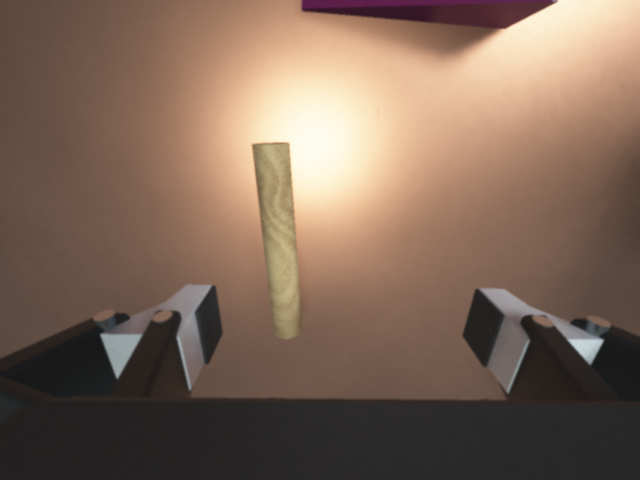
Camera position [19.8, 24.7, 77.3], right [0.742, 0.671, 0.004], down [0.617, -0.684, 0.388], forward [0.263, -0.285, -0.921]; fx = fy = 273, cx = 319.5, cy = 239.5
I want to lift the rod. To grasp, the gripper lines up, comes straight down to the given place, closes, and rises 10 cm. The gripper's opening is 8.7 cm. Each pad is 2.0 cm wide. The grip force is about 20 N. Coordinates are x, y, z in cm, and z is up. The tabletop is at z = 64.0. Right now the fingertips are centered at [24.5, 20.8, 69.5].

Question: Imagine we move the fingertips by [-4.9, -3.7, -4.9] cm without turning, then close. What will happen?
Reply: It's held firmly, and lifts cleanly.

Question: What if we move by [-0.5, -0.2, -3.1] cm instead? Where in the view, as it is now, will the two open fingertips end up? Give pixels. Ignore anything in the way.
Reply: [230, 263] and [422, 266]

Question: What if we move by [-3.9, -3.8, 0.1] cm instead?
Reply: [63, 317] and [313, 320]

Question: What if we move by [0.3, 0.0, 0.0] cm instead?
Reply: [226, 314] and [472, 317]
